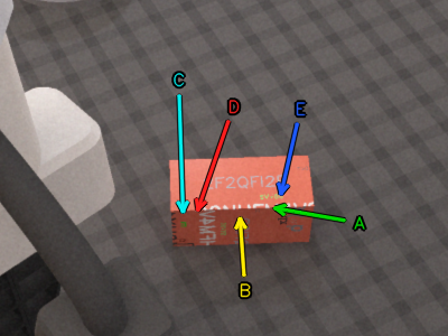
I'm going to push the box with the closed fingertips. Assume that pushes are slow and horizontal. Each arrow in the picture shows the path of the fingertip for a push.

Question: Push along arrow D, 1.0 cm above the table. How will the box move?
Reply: It slides, and turns counterclockwise by about 35° (seen from above).
